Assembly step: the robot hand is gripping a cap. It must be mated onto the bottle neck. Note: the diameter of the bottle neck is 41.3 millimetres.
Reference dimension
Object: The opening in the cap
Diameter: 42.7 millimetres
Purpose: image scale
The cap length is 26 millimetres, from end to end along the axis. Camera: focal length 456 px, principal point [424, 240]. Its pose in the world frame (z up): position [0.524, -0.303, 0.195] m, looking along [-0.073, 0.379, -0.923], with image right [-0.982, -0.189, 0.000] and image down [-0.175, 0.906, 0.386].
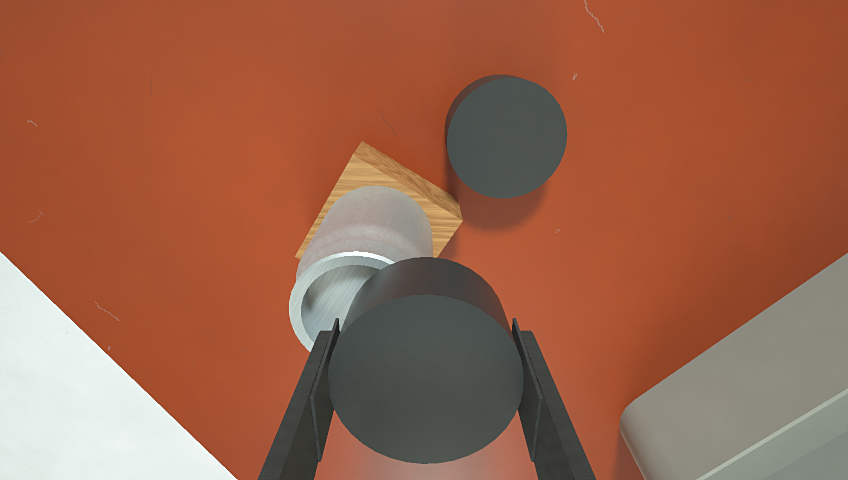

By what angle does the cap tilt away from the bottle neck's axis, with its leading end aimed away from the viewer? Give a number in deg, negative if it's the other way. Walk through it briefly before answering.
Leading end at [426, 331]
20 mm back along its center line: [425, 371]
If it were straight, that would be at [426, 377]
The difference has a component of 6.0 px toward the viewer
At about 3.24 px/mm, that's 6.0 / 3.24 = 1.9 mm
Its back end leans asin(1.9 / 20) = 5° that way, so its leading end points away from the viewer
So: +5
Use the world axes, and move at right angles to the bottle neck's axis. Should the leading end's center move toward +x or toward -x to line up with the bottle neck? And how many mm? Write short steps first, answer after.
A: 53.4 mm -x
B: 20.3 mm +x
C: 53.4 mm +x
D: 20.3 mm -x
Move to the right ≈ -20.3 mm, along [-1.00, -0.07, 0.00]
Move away from the viewer ≈ -0.7 mm, along [-0.07, 1.00, 0.00]
x: -20.3 × -1.0 + -0.7 × -0.07 = 20.3 mm
So: B
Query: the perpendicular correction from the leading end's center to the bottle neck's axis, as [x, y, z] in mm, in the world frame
[20.3, 0.6, 0.0]
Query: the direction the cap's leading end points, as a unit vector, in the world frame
[-0.03, 0.09, -1.00]
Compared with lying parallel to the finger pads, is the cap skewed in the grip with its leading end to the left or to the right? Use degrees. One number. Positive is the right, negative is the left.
+1
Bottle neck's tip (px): [358, 316]
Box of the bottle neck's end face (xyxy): [291, 255, 424, 370]
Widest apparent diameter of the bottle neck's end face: 135 px
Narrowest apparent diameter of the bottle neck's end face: 114 px
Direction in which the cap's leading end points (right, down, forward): [0.01, -0.30, 0.96]
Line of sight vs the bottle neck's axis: 33°
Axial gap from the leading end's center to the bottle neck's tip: 3.2 mm
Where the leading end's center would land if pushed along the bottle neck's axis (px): [426, 325]
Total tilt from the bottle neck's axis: 6°
